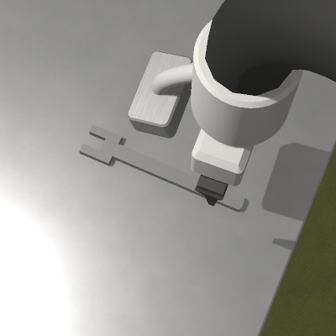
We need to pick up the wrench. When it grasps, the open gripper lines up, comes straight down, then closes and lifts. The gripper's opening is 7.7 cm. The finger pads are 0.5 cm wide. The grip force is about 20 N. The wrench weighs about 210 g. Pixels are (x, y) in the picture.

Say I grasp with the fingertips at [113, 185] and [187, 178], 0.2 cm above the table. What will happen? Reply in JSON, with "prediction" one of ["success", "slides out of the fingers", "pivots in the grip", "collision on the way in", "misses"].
{"prediction": "collision on the way in"}
